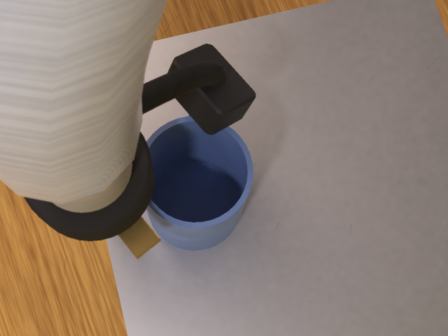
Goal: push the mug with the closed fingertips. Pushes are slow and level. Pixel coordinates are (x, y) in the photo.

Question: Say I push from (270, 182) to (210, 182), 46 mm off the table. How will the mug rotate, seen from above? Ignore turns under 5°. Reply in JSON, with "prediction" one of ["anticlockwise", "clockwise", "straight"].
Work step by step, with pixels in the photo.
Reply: In the photo, it goes mostly left.
The center of mass is at (195, 182).
The push's line passes through the center of mass.
Pushing left, through the center of mass, slides it with almost no turn.
Answer: {"prediction": "straight"}
